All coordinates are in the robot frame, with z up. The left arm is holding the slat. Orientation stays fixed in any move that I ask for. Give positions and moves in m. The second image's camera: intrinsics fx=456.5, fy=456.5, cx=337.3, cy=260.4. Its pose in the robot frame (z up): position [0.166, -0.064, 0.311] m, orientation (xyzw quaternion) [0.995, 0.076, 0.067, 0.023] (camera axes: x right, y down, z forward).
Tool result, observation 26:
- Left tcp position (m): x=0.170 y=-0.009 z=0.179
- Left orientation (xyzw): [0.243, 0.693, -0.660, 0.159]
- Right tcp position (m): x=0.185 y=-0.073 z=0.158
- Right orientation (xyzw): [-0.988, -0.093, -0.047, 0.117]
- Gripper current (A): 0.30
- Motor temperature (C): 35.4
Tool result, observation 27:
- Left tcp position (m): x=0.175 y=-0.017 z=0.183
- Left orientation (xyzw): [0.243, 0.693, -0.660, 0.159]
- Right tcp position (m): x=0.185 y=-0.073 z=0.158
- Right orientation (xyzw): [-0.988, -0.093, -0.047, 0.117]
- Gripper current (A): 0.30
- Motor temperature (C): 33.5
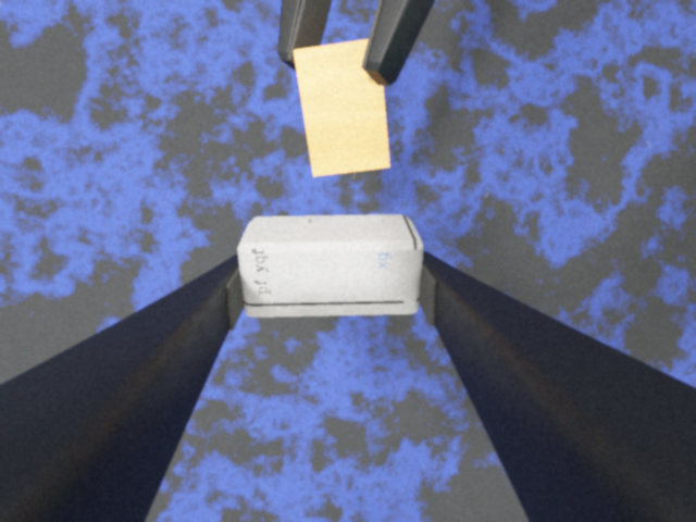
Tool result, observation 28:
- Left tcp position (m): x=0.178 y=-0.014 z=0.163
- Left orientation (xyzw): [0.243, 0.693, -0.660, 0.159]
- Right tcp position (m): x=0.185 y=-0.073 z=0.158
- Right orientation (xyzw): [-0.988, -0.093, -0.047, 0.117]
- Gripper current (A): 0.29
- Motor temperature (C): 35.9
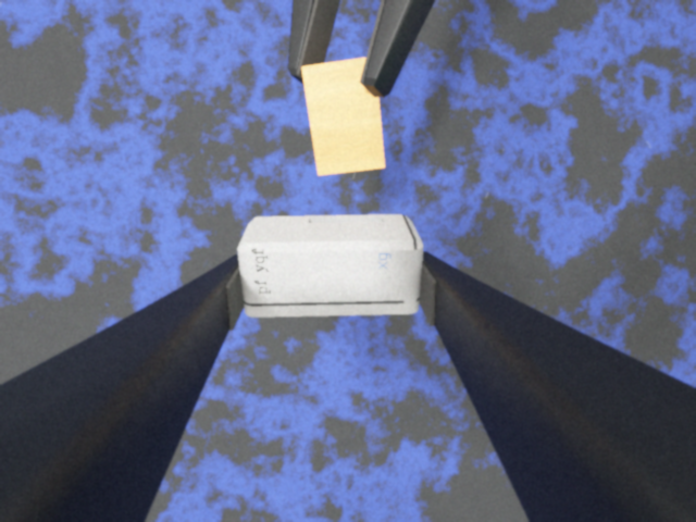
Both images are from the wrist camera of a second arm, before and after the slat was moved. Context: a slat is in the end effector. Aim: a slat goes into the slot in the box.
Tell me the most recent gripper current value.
0.29 A
